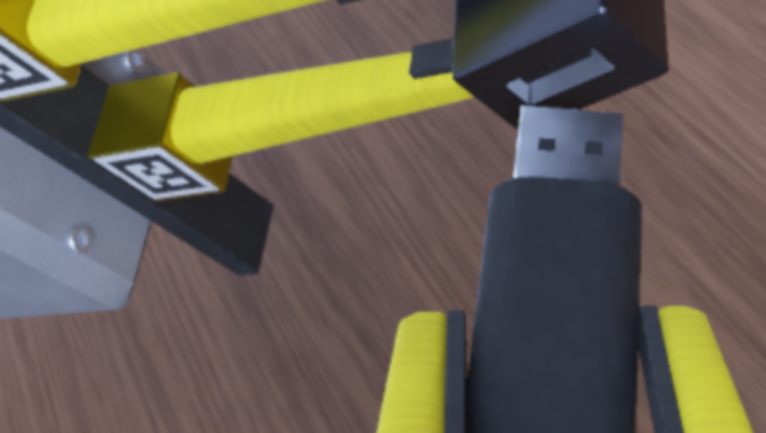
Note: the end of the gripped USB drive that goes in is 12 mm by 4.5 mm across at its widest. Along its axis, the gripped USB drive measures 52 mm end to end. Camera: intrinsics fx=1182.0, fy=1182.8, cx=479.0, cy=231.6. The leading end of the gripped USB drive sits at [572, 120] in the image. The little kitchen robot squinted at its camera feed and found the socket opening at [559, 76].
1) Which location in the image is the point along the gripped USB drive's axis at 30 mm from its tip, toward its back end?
[555, 343]
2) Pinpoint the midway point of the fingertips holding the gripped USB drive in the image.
[551, 324]
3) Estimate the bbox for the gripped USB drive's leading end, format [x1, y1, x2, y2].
[520, 104, 625, 136]
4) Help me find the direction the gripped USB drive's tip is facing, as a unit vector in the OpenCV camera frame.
[0.10, -0.82, 0.57]
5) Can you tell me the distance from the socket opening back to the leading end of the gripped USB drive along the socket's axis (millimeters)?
7 mm
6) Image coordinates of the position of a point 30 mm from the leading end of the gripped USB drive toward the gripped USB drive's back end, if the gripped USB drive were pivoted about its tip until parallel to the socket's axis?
[576, 357]
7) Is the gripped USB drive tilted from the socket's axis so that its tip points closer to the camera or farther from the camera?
farther
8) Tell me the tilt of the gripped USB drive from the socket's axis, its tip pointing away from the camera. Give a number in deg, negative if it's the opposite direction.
6
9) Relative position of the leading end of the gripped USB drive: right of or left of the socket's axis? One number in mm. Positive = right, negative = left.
1
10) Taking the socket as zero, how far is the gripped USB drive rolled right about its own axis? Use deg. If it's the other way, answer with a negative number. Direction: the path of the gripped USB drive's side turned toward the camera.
37
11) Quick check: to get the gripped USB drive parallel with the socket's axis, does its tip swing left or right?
left
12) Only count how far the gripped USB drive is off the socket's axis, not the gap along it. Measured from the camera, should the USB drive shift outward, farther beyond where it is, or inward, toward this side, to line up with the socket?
Outward
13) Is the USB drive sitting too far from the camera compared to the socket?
No
